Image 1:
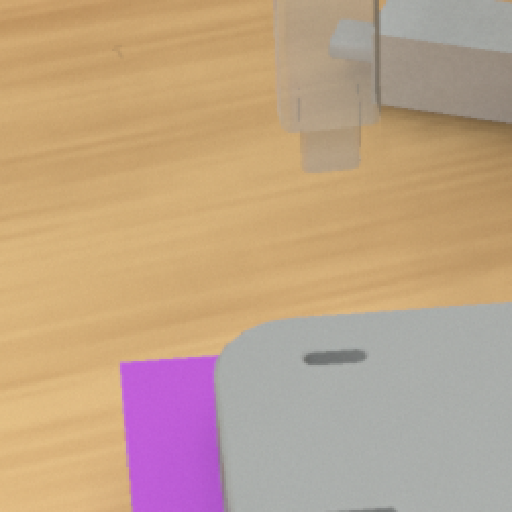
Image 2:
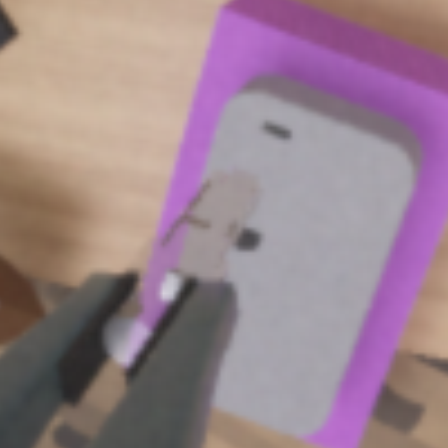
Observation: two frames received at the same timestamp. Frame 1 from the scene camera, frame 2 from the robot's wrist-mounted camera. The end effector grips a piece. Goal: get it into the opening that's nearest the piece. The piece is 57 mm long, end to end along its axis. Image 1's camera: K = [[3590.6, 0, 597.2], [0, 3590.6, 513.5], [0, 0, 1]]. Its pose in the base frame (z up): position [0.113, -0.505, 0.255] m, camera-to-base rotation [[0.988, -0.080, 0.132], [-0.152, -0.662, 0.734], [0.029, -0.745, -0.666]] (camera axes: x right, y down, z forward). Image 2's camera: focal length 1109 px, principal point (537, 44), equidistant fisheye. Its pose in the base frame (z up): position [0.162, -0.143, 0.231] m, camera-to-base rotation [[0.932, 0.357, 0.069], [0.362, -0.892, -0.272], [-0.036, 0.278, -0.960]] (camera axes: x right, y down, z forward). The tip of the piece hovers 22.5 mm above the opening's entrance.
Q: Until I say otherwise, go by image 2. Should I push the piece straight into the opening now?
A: No. Twist the piece 3° clockwise, as seen from its rear end. Then guide it straight in.

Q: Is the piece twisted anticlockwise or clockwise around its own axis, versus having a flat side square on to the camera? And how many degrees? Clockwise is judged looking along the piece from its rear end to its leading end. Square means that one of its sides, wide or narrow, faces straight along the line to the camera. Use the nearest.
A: Can't tell exactly from this view: somewhere between 4° clockwise and 35° anticlockwise. A closer look or another angle would help.

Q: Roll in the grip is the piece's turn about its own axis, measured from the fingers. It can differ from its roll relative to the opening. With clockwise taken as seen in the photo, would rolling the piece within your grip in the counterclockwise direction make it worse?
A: No

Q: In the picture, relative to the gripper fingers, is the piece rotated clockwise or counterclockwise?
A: It's rotated clockwise.
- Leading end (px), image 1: (330, 166)
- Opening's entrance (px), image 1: (335, 355)
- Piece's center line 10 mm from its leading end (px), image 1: (328, 78)
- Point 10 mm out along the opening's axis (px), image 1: (333, 273)
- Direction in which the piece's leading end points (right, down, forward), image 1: [-0.03, 0.75, 0.67]
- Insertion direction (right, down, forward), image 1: [-0.03, 0.75, 0.67]
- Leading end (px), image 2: (245, 175)
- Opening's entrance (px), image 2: (276, 131)
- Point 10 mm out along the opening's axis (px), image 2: (263, 149)
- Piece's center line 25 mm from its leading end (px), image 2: (201, 236)
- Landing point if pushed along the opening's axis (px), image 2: (277, 130)
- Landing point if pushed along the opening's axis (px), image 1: (335, 354)
